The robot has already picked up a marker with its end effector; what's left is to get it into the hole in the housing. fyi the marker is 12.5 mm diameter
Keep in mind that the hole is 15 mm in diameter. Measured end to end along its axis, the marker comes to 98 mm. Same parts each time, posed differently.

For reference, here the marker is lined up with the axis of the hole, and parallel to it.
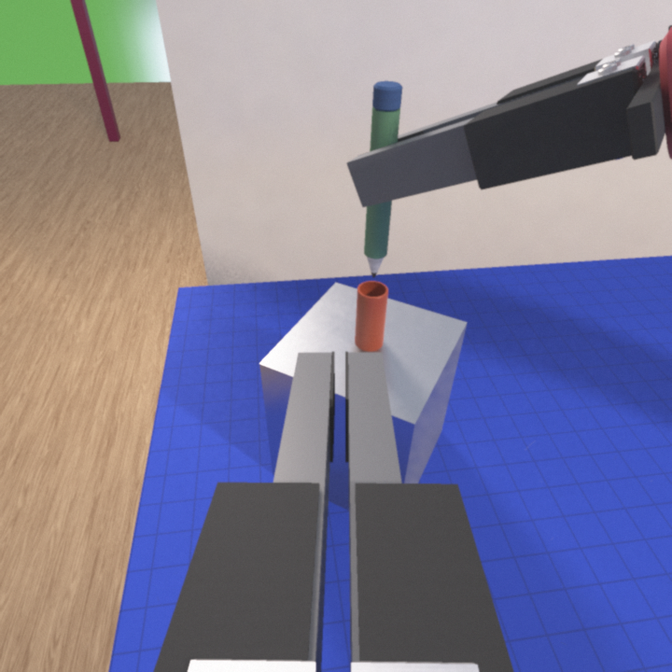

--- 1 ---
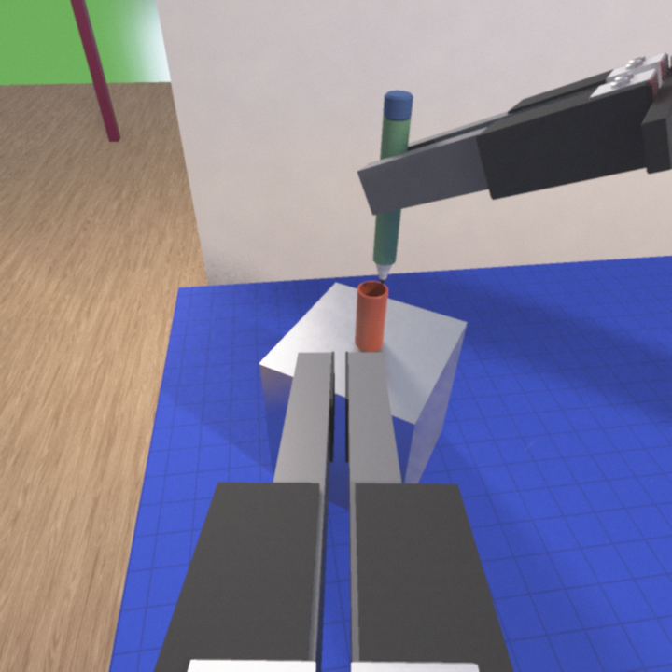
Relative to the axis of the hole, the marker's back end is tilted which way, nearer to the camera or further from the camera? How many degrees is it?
0.0°
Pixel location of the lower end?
(382,283)
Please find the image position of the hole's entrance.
(372,289)
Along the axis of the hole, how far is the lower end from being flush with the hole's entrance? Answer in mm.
4.6 mm

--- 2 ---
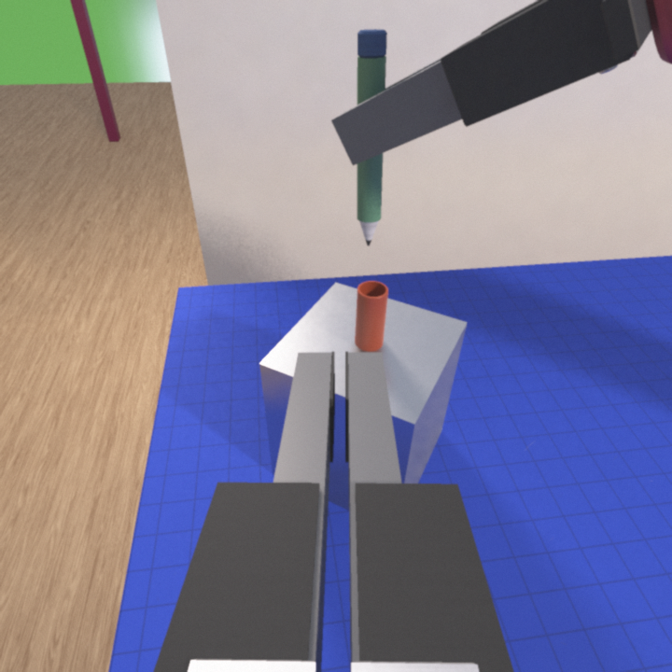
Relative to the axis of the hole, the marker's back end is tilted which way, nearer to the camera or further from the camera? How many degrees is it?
4.3° further
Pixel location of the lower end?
(368,245)
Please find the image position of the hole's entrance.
(372,289)
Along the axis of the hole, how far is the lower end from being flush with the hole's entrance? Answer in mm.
26.5 mm
